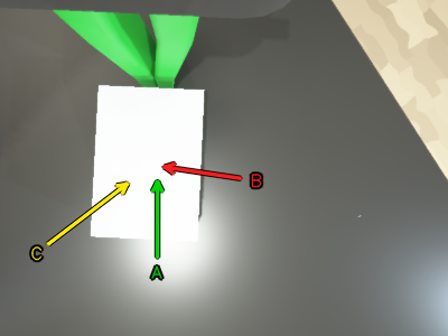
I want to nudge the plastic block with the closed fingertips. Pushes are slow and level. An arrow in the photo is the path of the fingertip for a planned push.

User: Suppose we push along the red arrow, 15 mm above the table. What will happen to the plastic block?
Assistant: It slides along with almost no turn.
